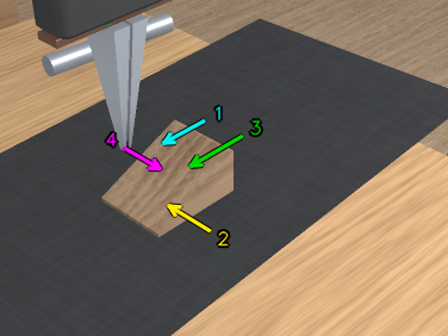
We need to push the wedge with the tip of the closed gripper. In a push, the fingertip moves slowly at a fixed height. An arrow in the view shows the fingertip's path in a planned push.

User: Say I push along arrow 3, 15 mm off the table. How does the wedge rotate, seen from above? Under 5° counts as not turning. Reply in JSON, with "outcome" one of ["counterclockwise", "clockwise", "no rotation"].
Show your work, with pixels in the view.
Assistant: The push goes from (241, 136) to (191, 165).
In the view, it goes mostly left.
The center of mass is at (177, 176).
The push's line passes through the center of mass.
Pushing left, through the center of mass, slides it with almost no turn.
Answer: {"outcome": "no rotation"}
